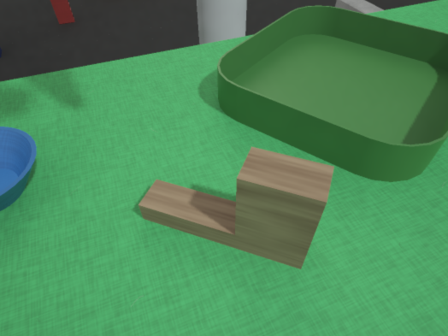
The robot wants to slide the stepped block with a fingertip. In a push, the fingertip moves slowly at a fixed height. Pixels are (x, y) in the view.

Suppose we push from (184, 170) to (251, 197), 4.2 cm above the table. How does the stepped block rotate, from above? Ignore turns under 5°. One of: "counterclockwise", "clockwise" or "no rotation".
no rotation
